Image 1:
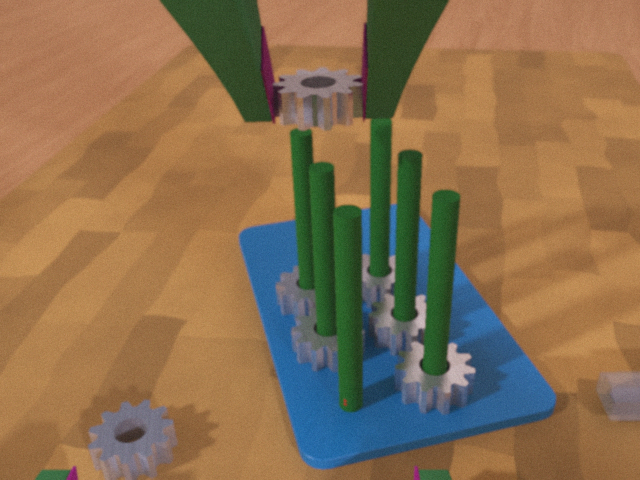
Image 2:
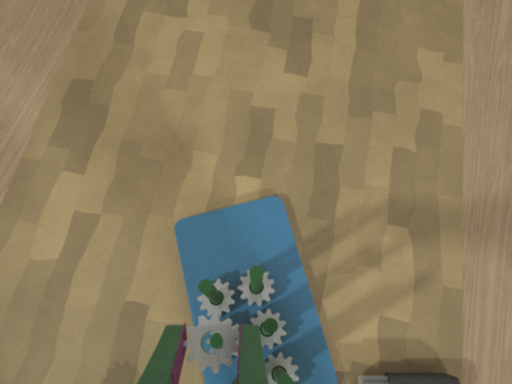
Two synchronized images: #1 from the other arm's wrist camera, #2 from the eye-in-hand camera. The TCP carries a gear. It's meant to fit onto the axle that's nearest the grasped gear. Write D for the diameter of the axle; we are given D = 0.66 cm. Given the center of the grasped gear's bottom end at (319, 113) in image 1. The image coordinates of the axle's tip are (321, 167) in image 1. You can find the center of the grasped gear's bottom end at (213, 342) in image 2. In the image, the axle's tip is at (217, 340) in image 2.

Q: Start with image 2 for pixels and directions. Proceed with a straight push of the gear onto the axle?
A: Yes. It's lined up and straight, so slide it straight on.
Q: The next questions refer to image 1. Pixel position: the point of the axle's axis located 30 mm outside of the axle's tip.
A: (317, 52)
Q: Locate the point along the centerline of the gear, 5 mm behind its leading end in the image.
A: (318, 94)
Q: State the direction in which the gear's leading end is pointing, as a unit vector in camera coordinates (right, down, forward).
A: [0.04, 0.85, 0.53]
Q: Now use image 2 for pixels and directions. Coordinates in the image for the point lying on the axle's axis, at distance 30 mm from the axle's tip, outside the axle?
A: (209, 340)
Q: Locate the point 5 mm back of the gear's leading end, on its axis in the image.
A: (212, 342)
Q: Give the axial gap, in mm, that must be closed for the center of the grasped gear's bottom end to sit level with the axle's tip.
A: 15 mm
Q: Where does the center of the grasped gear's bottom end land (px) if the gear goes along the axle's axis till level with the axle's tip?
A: (217, 342)
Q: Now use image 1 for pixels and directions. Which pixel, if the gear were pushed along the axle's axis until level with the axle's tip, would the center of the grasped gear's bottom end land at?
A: (321, 168)
